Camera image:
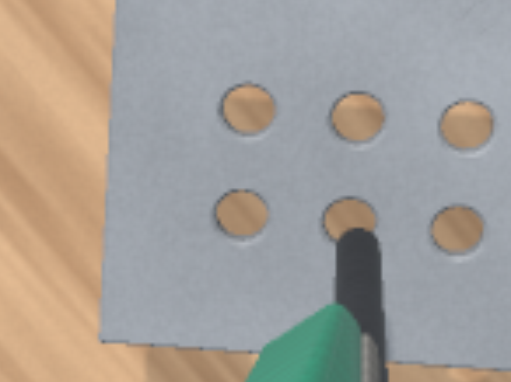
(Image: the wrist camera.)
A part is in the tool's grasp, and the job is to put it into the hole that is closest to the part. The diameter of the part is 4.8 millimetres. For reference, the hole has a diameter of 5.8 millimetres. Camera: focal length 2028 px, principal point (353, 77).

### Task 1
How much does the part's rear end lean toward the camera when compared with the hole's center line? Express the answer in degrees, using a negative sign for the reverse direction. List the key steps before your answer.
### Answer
Leading end at (357, 247)
20 mm back along its center line: (359, 310)
If it were straight, that would be at (358, 313)
The difference has a component of 2.8 px toward the camera
At about 9.64 px/mm, that's 2.8 / 9.64 = 0.3 mm
Its rear end leans asin(0.3 / 20) = 1° that way, so its leading end points away from the camera
Answer: 1

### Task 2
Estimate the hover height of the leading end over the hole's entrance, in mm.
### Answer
9.7 mm

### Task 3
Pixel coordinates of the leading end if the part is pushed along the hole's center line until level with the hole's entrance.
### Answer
(357, 219)

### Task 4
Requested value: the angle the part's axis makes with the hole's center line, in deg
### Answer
1°
